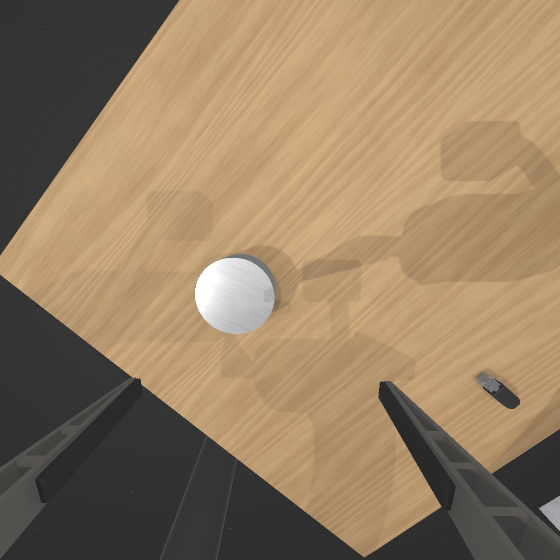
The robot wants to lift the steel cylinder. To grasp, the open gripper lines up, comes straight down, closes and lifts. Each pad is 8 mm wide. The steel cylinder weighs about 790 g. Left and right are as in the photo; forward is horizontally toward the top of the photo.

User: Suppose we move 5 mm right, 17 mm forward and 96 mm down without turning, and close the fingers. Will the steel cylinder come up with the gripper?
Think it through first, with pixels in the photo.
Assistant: Open fingertips: [213, 293] and [338, 294]
Their height above the table: 18 mm
Way in: a finger hits the steel cylinder at [207, 293].
Answer: No

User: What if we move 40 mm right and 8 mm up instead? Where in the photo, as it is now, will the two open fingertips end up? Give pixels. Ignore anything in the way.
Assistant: [225, 399] and [483, 402]

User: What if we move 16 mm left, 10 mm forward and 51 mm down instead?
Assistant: [163, 321] and [324, 323]
